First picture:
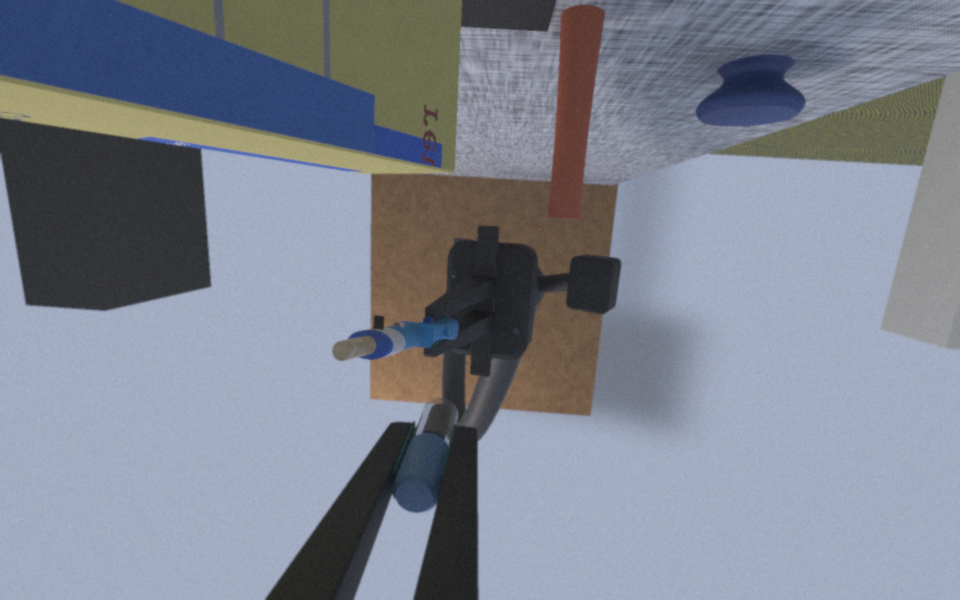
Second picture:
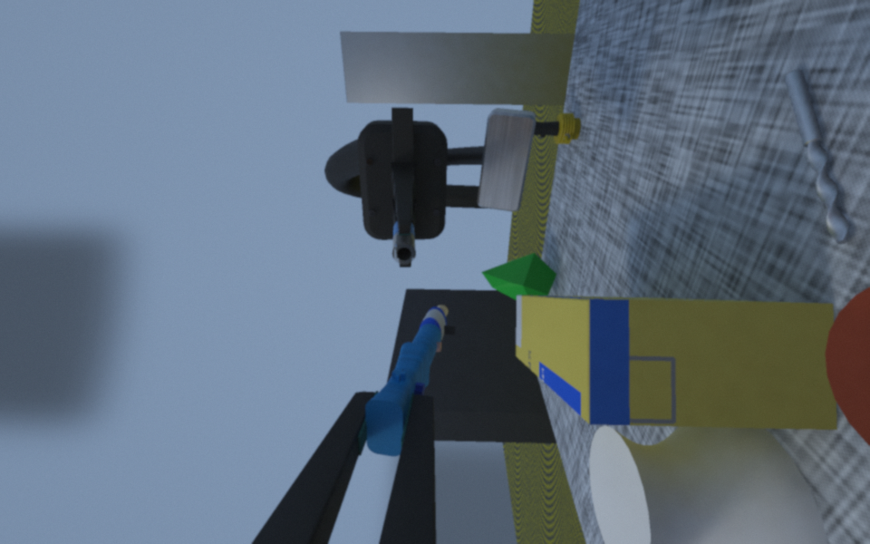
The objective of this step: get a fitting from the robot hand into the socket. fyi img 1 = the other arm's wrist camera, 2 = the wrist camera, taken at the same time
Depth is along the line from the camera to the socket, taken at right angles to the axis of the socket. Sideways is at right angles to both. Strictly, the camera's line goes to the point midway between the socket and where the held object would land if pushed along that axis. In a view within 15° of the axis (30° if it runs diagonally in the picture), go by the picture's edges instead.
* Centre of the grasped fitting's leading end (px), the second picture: (442, 310)
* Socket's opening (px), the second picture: (404, 254)
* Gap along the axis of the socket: 1.0 mm
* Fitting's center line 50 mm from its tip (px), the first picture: (416, 333)
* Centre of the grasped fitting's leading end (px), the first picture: (340, 351)
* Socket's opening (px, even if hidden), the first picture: (440, 412)
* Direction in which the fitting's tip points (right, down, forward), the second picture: [0.18, -0.27, 0.95]
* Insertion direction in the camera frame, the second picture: [-0.09, -0.45, 0.89]
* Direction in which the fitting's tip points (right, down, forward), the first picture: [-0.23, 0.02, -0.97]
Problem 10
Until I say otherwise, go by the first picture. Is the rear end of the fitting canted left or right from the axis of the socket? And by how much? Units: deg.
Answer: Right, 17°
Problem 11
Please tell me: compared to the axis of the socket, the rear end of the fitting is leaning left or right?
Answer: Right
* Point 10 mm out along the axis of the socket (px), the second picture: (404, 264)
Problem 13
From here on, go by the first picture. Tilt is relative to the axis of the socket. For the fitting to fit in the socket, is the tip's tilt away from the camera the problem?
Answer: No
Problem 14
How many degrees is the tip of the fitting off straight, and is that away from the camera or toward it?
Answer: 9°, toward the camera
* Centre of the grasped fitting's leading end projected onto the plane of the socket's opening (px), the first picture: (339, 352)
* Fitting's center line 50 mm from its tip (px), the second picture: (413, 367)
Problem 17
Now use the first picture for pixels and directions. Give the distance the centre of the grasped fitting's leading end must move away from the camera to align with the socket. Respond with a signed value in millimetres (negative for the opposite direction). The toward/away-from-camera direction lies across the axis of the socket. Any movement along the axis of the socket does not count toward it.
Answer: 1.2
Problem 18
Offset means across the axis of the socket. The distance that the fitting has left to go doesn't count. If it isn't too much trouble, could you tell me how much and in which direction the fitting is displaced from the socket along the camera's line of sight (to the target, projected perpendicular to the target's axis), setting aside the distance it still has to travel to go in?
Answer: 1.2 mm toward the camera
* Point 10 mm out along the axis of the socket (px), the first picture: (446, 393)
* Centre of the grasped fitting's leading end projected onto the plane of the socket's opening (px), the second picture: (441, 309)
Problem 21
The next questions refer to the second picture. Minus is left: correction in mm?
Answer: -13.5 mm
